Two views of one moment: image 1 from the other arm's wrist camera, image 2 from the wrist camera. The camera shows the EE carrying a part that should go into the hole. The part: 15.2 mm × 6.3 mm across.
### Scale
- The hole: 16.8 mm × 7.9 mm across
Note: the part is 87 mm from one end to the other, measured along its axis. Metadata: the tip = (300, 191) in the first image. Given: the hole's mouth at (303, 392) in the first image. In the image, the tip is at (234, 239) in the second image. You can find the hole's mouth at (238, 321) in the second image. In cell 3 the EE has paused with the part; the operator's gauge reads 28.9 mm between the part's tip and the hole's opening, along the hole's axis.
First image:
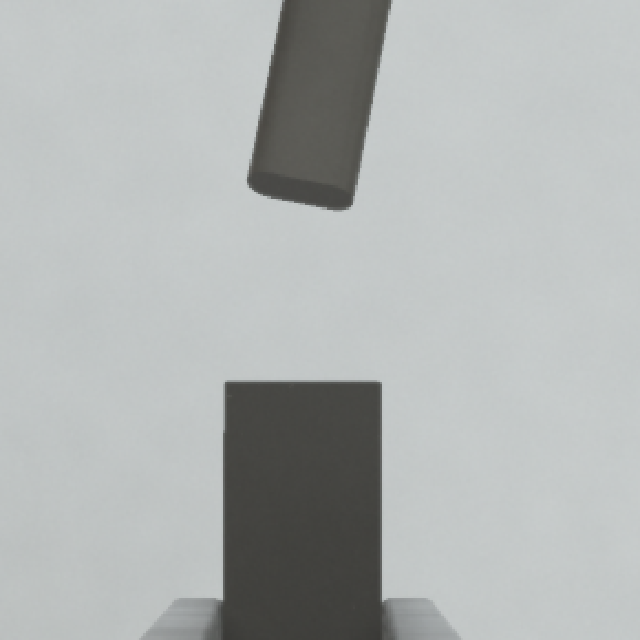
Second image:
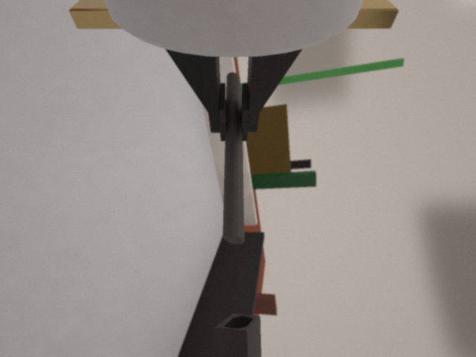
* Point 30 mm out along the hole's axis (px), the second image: (238, 237)
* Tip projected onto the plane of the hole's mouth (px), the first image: (299, 396)
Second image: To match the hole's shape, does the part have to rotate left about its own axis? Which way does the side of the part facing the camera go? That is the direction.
Yes
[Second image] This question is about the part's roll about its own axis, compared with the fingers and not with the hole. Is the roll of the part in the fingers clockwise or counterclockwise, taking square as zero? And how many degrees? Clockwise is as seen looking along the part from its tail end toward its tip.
Clockwise, 15°
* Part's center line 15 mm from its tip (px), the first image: (319, 92)
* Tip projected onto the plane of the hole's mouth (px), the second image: (234, 321)
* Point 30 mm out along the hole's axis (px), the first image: (303, 178)
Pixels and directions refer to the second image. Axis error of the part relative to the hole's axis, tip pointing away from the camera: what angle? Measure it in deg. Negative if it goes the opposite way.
-11
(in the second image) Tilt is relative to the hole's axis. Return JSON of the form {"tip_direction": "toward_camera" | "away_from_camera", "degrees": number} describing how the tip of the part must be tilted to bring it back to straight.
{"tip_direction": "away_from_camera", "degrees": 11}
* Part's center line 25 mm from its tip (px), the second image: (234, 183)
